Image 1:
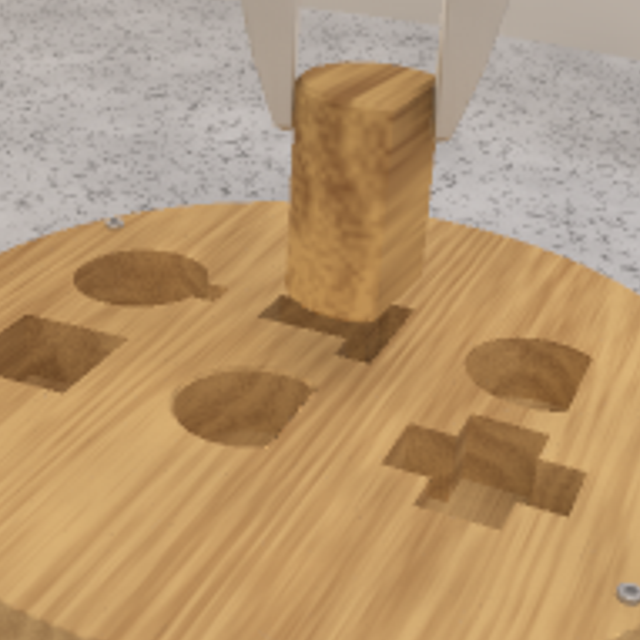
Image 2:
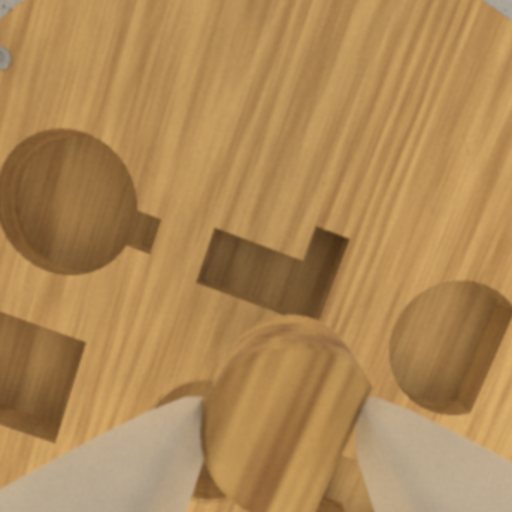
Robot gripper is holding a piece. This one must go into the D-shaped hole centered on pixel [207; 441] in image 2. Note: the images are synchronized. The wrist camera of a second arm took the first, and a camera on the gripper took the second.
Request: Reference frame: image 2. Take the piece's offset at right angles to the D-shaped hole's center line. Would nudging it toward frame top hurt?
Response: Yes

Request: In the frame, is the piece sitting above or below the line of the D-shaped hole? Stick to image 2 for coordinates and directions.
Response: Above

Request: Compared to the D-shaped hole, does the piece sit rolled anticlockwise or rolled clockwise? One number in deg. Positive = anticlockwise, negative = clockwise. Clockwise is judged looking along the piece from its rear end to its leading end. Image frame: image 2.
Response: -2.6

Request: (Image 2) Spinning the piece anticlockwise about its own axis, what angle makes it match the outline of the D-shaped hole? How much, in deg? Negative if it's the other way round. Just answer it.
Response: 2.6
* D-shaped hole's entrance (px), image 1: (250, 404)
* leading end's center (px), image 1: (359, 291)
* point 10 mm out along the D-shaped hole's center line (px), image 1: (251, 367)
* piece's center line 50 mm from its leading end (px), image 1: (375, 93)
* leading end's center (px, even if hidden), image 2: (290, 384)
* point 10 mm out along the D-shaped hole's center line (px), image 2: (204, 451)
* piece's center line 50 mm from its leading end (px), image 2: (292, 433)
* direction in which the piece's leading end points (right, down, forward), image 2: [0.00, -0.25, 0.97]
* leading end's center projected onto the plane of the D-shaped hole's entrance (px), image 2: (289, 369)
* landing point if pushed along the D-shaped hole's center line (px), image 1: (353, 367)

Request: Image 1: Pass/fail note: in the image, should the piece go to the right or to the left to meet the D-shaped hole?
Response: To the left

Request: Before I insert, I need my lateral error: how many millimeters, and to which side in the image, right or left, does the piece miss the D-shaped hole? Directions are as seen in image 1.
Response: 24.2 mm, right

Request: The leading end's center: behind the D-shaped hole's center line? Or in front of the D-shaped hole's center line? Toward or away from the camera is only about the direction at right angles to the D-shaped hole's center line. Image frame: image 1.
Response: behind
